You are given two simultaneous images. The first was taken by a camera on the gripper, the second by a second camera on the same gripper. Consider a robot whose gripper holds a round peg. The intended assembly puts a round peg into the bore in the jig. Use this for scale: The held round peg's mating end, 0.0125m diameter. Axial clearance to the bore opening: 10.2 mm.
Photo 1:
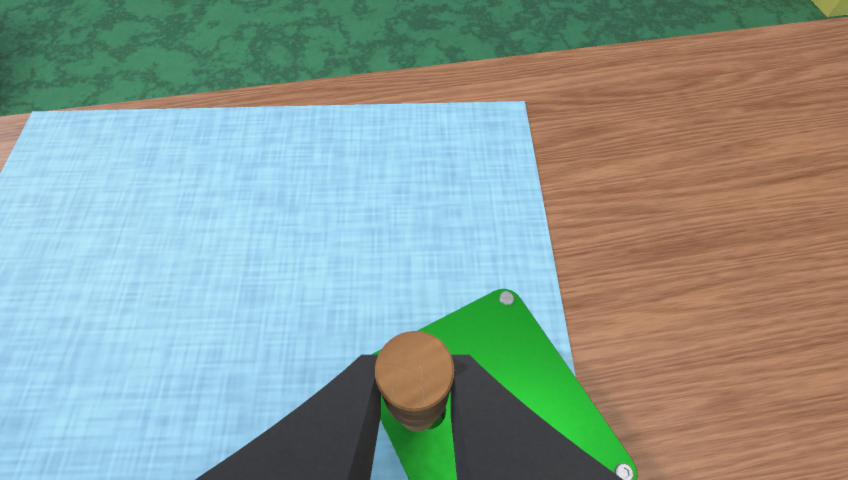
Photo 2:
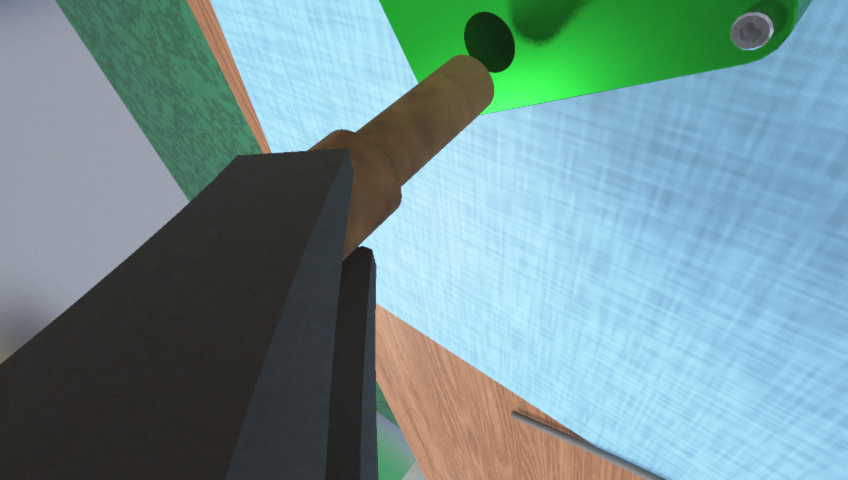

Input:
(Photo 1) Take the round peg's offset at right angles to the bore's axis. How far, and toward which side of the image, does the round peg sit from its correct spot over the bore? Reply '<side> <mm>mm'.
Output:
left 3.2mm

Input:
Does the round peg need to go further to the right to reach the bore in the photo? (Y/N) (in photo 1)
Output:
Y

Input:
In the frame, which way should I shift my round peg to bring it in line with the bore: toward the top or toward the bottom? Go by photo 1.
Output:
top

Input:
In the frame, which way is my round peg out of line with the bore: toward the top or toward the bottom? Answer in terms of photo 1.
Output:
bottom

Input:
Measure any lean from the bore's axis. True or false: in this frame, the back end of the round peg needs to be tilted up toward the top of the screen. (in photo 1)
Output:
True

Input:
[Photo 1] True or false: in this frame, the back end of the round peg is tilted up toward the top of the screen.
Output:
False
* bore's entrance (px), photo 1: (427, 409)
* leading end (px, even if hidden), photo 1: (417, 411)
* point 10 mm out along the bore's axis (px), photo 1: (427, 403)
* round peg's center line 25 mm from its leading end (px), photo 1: (416, 398)
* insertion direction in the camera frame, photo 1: [0.00, 0.50, 0.87]
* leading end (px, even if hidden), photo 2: (471, 81)
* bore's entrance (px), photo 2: (488, 43)
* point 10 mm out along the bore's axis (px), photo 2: (461, 63)
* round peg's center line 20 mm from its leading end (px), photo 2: (414, 130)
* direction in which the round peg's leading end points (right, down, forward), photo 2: [0.59, -0.63, 0.50]
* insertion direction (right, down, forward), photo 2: [0.63, -0.61, 0.48]
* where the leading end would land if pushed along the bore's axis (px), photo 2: (498, 60)
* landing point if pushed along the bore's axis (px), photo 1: (418, 417)
